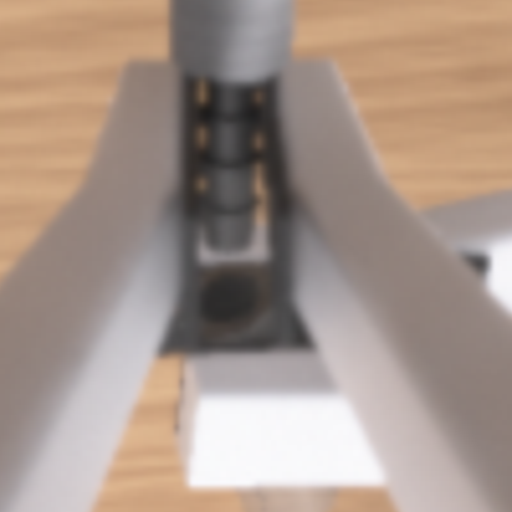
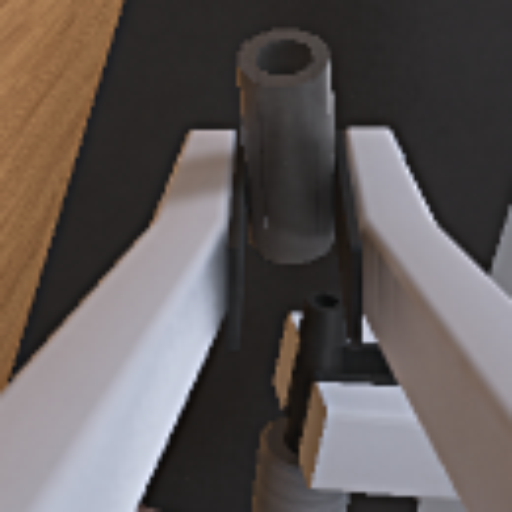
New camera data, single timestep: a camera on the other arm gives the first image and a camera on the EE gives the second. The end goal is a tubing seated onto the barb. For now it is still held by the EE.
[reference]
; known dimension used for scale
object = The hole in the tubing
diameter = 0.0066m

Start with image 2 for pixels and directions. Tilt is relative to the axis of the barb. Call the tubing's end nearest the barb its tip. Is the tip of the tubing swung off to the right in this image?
Yes.
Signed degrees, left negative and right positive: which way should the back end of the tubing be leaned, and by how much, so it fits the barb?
+7°
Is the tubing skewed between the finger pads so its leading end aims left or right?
right
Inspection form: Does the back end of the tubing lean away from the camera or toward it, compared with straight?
The back end leans 19° toward the camera.
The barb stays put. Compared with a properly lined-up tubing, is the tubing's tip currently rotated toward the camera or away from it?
The tip is rotated 19° away from the camera.
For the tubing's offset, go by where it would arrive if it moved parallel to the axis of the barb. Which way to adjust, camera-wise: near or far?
Far.
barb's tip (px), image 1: (227, 241)
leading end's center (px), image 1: (228, 297)
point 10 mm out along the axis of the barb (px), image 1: (226, 340)
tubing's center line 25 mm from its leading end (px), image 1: (288, 483)
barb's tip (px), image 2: (325, 300)
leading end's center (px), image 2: (292, 232)
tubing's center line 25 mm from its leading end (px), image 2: (284, 63)
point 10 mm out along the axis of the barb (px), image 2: (336, 222)
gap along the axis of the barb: 9 mm
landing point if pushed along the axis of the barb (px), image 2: (283, 302)
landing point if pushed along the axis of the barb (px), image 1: (229, 213)
